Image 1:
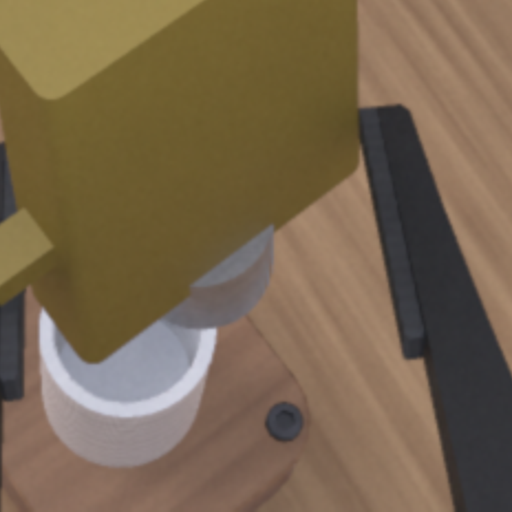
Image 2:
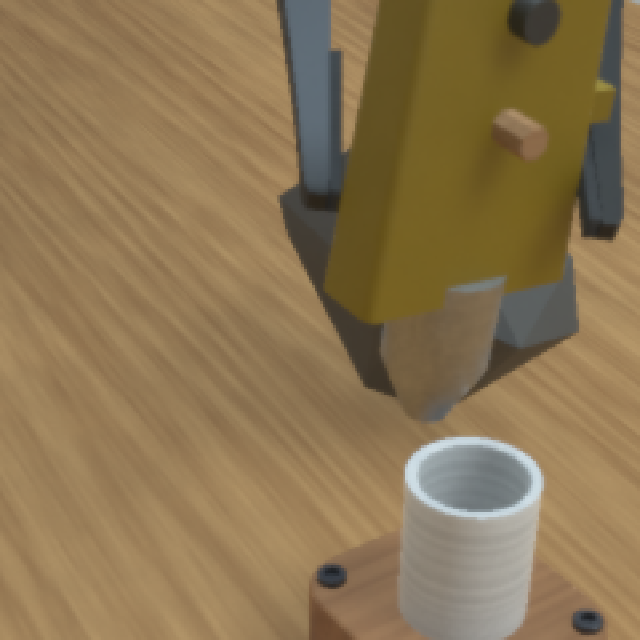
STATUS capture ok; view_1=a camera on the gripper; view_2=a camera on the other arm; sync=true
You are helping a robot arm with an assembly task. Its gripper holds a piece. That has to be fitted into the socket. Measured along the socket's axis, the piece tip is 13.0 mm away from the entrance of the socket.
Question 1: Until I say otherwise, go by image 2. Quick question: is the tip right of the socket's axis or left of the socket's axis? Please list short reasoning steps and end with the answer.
Tip at (424, 410), socket at (474, 476)
Gap along the axis ≈ 13.0 mm
Pushed straight in, it lands at (419, 478)
Its miss has a component of 53.9 px left
Scale that way ≈ 6.22 px/mm
Offset = 53.9 / 6.22 = 8.7 mm
Final answer: left
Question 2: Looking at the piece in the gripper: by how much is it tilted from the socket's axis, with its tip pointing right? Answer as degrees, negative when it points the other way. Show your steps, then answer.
Tip at (424, 410)
50 mm back along its center line: (481, 96)
If it were straight, that would be at (444, 94)
The difference has a component of 37.2 px right
At about 7.51 px/mm, that's 37.2 / 7.51 = 5.0 mm
Its upper end leans asin(5.0 / 50) = 6° that way, so its tip points left
Final answer: -6
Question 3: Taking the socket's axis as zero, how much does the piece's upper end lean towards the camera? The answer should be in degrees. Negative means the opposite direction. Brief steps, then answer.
If it were straight, the piece would be seen about 57° from end-on
It's seen about 58° from end-on
Its upper end leans 58 - 57 = 1° farther from the camera, so its tip points closer to the camera
Final answer: -1
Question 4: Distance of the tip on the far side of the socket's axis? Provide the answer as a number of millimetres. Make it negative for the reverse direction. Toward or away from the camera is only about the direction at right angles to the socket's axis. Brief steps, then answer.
Image 2: tip at (424, 410), socket at (474, 476)
Image 1: tip at (204, 285), socket at (128, 328)
Let g be the gap along the axis, d the offset away from image 2's camera, and s the offset to the right in image 2
s ≈ -8.7 mm
In image 2 it looks 9.4 mm out along the axis: 0.81 g + 0.58 d + 0.01 s = 9.4
In image 1 it looks 5.7 mm out along the axis: 0.3 g - 0.95 d - 0.01 s = 5.7
Solving: g = 13.0 mm, d = -1.8 mm
Final answer: -1.8
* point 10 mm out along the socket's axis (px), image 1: (130, 302)
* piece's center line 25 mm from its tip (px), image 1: (198, 213)
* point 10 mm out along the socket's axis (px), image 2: (478, 424)
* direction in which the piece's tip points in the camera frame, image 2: [-0.15, 0.80, 0.58]
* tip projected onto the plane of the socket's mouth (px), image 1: (197, 319)
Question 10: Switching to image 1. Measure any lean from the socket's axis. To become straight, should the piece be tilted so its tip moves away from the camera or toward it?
It should be tilted so its tip moves toward the camera.
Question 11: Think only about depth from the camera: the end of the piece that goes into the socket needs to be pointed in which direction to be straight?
Toward the camera
